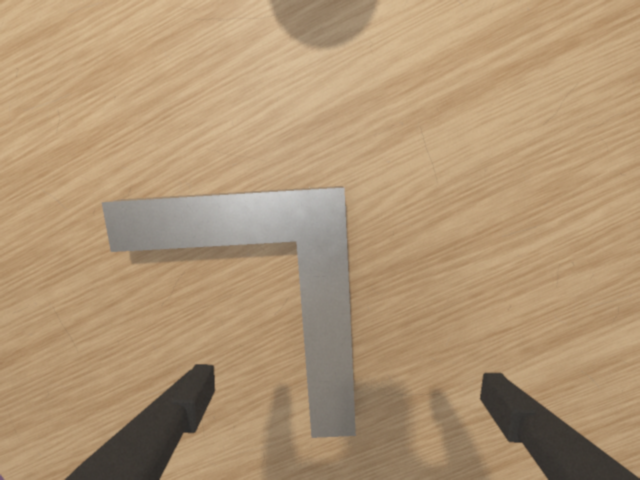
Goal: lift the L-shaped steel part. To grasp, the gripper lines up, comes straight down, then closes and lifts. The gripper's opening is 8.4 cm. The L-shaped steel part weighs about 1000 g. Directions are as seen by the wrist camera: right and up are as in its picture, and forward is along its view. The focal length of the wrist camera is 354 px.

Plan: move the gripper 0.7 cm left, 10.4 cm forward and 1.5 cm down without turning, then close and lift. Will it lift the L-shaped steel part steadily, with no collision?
No.

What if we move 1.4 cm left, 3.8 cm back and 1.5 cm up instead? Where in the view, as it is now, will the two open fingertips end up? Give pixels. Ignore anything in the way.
[95, 378] and [497, 390]

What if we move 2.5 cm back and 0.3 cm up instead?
[185, 403] and [526, 413]
